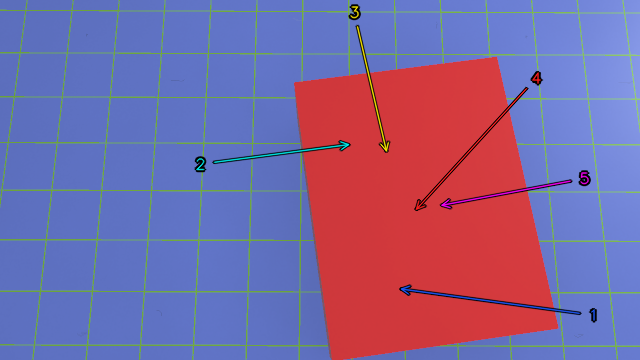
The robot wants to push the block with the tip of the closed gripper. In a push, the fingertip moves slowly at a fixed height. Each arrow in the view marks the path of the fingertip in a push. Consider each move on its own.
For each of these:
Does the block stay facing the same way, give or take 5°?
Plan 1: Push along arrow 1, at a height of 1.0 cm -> No.
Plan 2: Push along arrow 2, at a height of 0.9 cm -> No.
